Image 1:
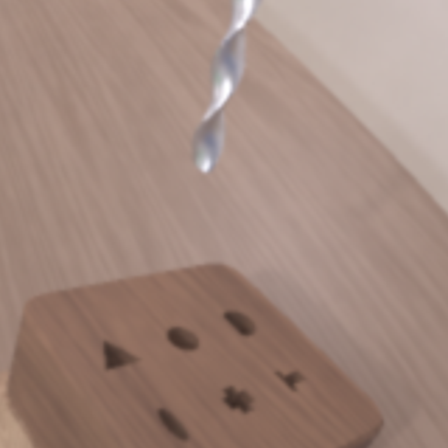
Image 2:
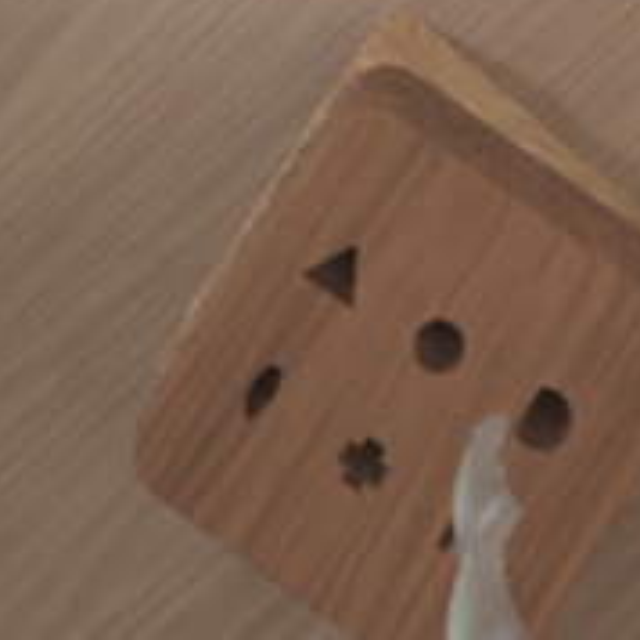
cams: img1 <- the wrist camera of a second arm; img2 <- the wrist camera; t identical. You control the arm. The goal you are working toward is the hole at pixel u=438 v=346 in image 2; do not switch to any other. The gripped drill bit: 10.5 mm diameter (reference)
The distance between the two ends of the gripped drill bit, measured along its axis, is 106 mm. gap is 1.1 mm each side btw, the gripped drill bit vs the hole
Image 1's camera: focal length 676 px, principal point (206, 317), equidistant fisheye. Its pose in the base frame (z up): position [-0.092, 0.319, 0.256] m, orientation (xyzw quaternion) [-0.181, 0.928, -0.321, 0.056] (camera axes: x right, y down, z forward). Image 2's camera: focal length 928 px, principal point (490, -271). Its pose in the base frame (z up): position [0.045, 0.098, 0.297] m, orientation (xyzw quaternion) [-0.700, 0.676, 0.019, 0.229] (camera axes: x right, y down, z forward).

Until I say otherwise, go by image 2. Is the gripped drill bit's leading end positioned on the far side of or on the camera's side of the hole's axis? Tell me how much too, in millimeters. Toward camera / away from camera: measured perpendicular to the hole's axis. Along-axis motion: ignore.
Camera's side, 17.9 mm

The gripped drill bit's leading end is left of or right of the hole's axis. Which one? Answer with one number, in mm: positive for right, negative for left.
10.5

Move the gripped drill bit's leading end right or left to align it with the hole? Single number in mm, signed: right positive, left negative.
-10.5

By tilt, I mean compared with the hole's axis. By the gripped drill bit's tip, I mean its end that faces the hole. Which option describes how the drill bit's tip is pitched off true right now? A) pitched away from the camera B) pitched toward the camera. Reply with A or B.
A

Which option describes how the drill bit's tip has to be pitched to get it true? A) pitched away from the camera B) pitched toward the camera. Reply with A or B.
B
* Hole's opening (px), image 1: (182, 338)
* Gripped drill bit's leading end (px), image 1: (201, 165)
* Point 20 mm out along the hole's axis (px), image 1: (201, 295)
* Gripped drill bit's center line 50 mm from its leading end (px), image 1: (239, 19)
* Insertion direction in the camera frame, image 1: [-0.34, 0.76, 0.56]
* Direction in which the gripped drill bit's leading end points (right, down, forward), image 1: [-0.23, 0.80, 0.55]
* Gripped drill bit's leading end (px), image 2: (486, 437)
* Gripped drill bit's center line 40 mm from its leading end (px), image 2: (487, 604)
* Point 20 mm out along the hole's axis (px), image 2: (434, 401)
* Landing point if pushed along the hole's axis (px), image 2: (486, 270)
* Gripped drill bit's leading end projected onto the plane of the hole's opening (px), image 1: (149, 302)

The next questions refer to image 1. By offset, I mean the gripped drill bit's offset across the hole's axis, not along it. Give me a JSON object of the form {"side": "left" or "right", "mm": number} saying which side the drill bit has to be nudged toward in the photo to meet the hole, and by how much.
{"side": "right", "mm": 16.1}

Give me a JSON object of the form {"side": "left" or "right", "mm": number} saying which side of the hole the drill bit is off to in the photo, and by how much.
{"side": "left", "mm": 16.1}
